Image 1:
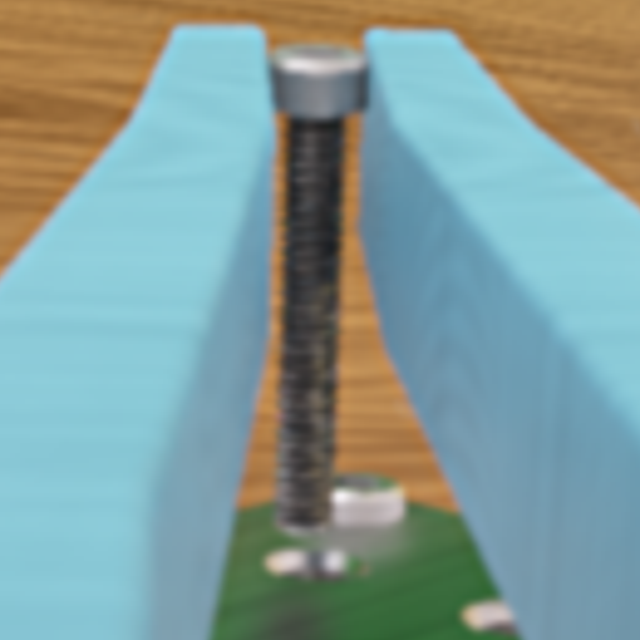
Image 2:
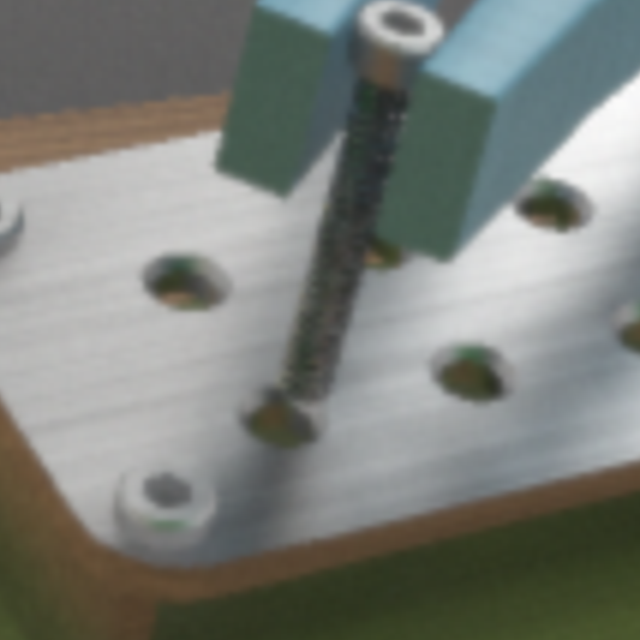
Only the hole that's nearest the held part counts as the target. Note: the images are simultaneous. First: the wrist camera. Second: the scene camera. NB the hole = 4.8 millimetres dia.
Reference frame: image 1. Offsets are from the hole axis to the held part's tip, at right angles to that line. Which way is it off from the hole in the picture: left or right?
Left
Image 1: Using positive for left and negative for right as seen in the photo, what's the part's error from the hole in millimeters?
+1.0 mm
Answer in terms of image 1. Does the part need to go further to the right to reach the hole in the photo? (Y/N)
Y
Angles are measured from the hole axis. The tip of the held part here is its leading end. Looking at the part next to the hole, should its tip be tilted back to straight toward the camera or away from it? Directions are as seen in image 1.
Its tip should be tilted back toward the camera.
